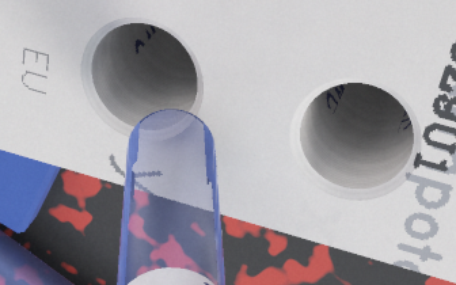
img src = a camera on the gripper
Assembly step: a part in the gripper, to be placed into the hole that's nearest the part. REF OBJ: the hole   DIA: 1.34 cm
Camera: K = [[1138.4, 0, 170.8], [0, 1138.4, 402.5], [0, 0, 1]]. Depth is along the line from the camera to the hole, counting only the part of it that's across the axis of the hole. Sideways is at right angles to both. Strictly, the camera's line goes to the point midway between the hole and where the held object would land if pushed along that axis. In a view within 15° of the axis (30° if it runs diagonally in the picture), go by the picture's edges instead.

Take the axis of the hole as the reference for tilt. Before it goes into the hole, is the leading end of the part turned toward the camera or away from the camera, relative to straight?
away
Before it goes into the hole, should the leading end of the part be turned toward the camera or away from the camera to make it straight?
toward
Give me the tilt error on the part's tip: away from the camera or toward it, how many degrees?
Away from the camera, 12°
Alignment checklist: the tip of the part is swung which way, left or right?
left
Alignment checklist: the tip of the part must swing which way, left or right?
right
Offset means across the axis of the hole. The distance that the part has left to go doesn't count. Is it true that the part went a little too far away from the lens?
Yes
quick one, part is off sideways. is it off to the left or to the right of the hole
to the right
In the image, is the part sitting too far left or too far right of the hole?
Right
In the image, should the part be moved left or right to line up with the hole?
Left
